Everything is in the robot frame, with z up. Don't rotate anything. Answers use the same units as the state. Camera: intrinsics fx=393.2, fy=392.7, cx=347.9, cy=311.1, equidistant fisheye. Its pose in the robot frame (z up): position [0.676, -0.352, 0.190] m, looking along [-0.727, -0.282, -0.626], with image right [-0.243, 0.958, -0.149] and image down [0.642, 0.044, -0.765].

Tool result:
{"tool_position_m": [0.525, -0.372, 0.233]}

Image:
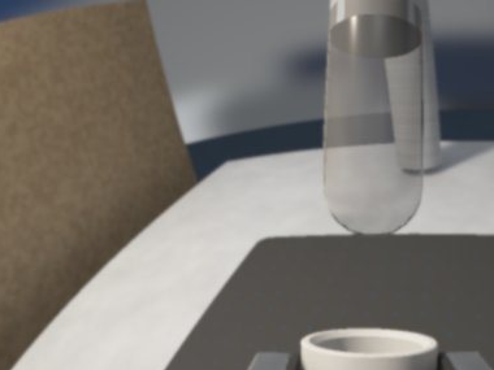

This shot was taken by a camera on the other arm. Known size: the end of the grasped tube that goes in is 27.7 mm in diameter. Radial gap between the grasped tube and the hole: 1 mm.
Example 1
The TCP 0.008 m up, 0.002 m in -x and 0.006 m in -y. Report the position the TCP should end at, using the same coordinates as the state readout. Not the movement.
[0.523, -0.378, 0.241]
